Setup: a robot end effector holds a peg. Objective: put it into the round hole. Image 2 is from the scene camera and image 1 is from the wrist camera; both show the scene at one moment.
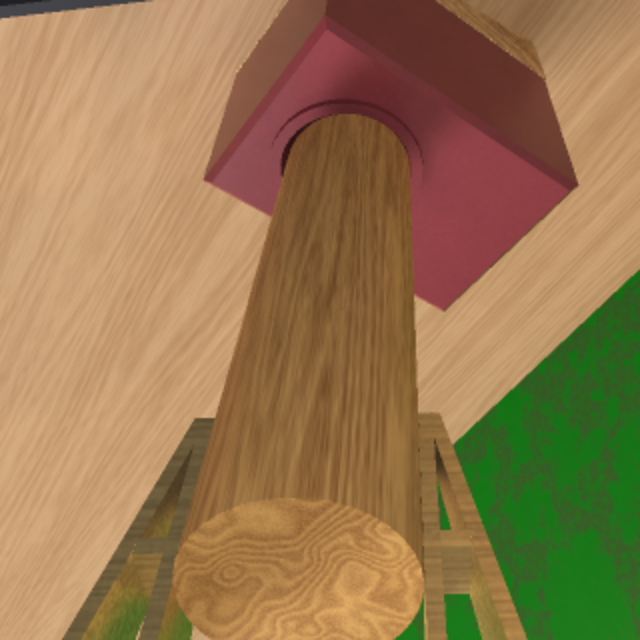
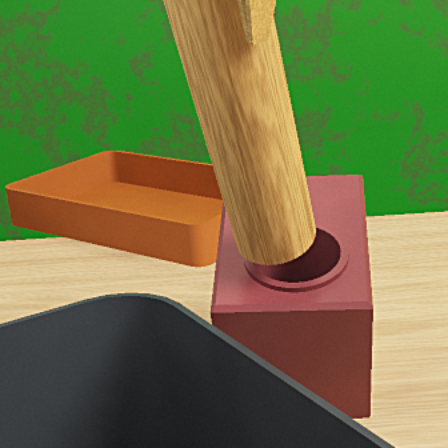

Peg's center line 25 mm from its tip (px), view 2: [262, 181]
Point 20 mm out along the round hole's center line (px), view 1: [342, 220]
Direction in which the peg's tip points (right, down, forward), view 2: [0.19, 0.64, 0.75]
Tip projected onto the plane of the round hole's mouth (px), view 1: [350, 145]
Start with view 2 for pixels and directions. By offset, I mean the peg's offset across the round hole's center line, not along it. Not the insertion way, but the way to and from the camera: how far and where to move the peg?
2.9 mm farther from the camera
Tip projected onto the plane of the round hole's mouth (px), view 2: [277, 259]
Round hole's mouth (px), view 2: [296, 252]
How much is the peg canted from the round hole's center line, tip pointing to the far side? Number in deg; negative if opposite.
5
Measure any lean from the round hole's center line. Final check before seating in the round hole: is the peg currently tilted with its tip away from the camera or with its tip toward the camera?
It is tilted with its tip 5° away from the camera.
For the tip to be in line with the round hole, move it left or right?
Right
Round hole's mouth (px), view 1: [346, 170]
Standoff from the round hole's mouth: 10.8 mm
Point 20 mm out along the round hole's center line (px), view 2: [293, 207]
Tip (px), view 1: [348, 170]
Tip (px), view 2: [275, 235]
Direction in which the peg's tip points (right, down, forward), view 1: [-0.01, -0.46, 0.89]
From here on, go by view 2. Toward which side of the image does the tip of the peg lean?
Right
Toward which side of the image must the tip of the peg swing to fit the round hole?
Left
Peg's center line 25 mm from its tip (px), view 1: [342, 223]
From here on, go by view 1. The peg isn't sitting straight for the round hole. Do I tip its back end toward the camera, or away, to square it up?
Away
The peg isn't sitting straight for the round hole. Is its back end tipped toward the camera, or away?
Toward
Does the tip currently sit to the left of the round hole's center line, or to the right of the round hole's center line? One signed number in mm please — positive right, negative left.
0.6
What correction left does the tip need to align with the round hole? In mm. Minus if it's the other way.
0.6
